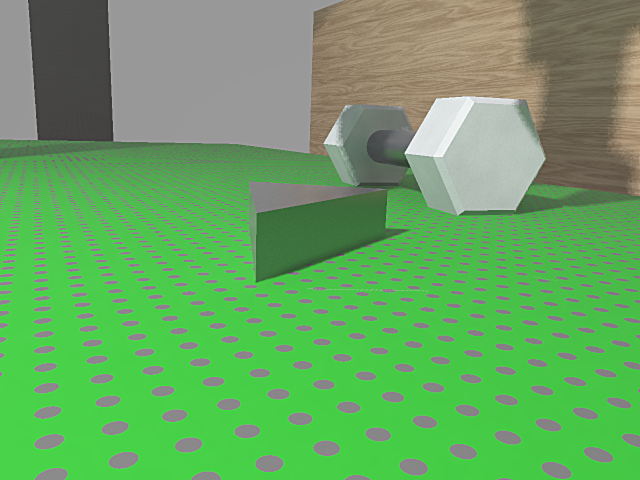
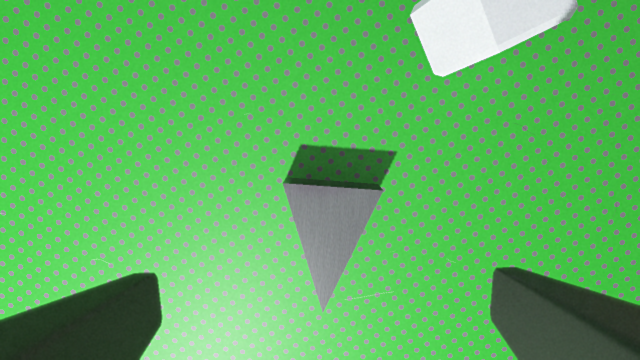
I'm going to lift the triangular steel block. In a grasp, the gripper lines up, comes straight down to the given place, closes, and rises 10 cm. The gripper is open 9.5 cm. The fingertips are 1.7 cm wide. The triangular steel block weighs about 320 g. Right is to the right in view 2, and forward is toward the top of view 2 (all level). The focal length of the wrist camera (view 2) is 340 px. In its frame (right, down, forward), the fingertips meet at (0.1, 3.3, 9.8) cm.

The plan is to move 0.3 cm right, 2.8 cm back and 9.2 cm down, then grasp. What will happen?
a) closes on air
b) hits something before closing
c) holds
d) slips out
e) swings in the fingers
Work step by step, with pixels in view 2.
Open fingertips: (245, 258) and (412, 255)
Their height above the table: 2.2 cm
Way in: clear.
Between the pads: nothing. They close 0.3 cm short of it.
Answer: a

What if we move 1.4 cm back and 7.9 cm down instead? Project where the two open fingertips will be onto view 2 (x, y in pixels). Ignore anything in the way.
(233, 242) and (414, 239)

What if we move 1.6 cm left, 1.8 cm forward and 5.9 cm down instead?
(182, 192) and (395, 188)

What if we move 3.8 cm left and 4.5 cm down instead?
(120, 241) and (347, 238)

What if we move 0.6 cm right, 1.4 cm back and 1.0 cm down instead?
(197, 320) and (491, 316)

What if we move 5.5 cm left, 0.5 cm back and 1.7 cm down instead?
(25, 286) and (303, 282)
